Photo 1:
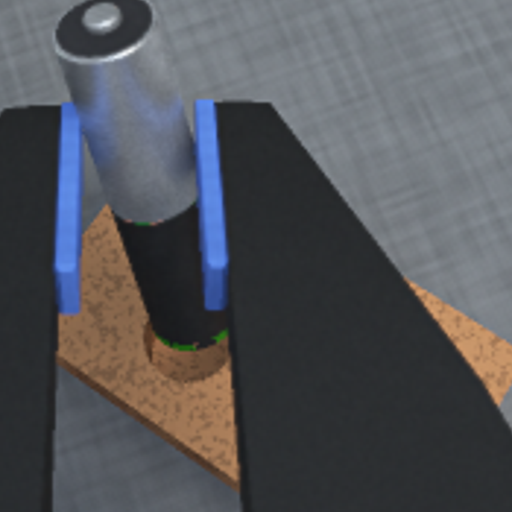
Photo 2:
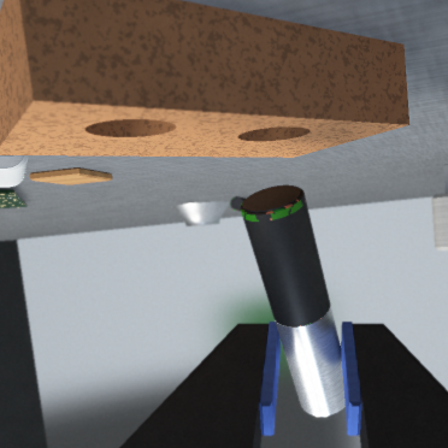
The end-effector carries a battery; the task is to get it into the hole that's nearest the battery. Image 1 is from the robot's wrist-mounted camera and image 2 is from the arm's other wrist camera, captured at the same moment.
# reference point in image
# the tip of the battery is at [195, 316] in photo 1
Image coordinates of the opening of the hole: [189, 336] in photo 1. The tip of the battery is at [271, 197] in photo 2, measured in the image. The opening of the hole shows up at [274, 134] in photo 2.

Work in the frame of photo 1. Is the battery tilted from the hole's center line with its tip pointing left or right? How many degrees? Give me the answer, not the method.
Right, 9°
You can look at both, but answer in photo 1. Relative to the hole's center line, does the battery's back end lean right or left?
Left
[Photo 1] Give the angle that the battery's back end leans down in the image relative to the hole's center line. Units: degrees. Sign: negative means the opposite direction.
-25
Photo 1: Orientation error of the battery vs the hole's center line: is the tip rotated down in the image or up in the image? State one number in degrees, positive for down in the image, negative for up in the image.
+25
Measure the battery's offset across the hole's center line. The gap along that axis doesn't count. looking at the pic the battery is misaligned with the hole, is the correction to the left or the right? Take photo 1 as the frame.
to the left
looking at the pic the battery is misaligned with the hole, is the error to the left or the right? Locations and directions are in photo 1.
to the right
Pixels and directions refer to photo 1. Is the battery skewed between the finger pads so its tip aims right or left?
Right
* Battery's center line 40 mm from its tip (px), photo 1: [113, 56]
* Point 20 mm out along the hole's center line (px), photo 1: [177, 294]
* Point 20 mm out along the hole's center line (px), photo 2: [286, 261]
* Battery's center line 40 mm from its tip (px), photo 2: [322, 383]
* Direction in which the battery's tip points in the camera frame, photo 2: [-0.21, -0.83, -0.51]
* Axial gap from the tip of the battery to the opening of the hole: 9.6 mm
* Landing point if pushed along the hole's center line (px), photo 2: [265, 135]
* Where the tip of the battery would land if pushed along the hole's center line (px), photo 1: [200, 336]
